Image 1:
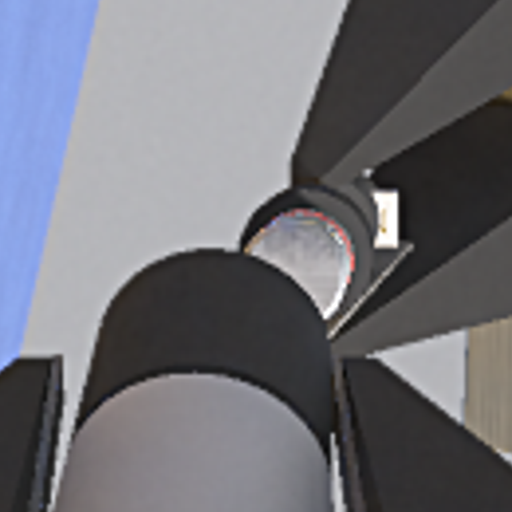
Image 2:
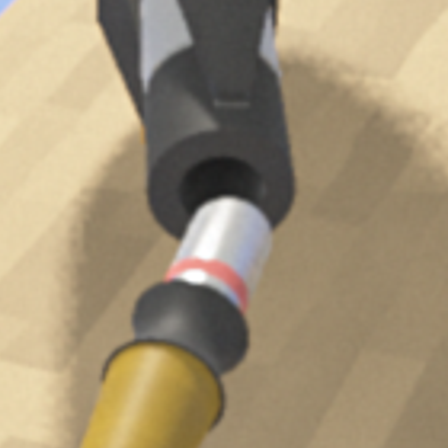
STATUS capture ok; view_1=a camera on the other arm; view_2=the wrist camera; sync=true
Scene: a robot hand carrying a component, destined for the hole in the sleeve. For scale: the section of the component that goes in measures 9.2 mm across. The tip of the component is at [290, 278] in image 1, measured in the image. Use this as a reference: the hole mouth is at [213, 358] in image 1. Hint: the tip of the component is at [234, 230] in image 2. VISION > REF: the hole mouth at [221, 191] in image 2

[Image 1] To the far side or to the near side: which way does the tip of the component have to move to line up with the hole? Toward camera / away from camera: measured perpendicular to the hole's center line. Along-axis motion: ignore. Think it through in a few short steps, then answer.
Image 1: tip at [290, 278], hole at [213, 358]
Image 2: tip at [234, 230], hole at [221, 191]
Let g be the gap along the axis, d the offset away from image 1's camera, and s the offset to the right in image 1
s ≈ 5.7 mm
In image 1 it looks 7.5 mm out along the axis: 0.43 g - 0.9 d + 0.04 s = 7.5
In image 2 it looks 4.6 mm out along the axis: 0.58 g - 0.06 d - 0.81 s = 4.6
Solving: g = 15.8 mm, d = -0.5 mm
So: Far side

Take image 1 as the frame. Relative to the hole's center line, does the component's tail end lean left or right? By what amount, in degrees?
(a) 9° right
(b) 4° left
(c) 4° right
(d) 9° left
c

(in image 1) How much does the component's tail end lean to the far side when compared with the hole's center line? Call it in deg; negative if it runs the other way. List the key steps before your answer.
Tip at [290, 278]
50 mm back along its center line: [321, 232]
If it were straight, that would be at [298, 97]
The difference has a component of 124.9 px to the far side
At about 8.7 px/mm, that's 124.9 / 8.7 = 14.4 mm
Its tail end leans asin(14.4 / 50) = 17° that way, so its tip points to the near side
So: 17
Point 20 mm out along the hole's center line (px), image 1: [225, 260]
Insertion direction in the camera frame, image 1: [-0.06, 0.28, -0.96]
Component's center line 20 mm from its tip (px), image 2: [189, 332]
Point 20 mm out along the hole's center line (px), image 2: [230, 294]
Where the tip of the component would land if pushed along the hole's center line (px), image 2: [226, 152]
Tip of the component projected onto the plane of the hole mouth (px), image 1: [287, 357]

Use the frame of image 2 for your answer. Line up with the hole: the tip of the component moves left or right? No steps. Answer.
Left
